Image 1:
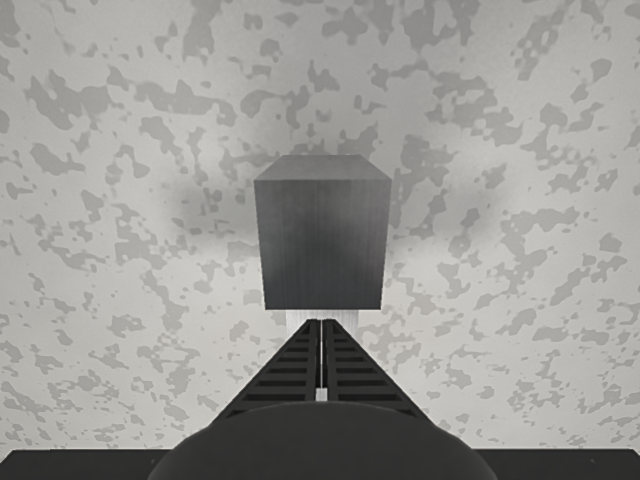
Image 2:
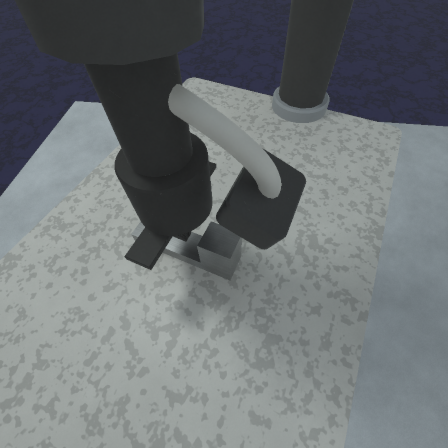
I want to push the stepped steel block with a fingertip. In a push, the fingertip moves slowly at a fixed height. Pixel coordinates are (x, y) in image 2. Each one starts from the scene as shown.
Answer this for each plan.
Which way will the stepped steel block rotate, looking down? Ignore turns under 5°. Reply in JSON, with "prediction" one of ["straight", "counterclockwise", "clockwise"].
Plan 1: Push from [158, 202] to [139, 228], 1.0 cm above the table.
{"prediction": "counterclockwise"}
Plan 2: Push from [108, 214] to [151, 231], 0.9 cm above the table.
{"prediction": "straight"}
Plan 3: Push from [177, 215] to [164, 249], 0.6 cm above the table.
{"prediction": "counterclockwise"}
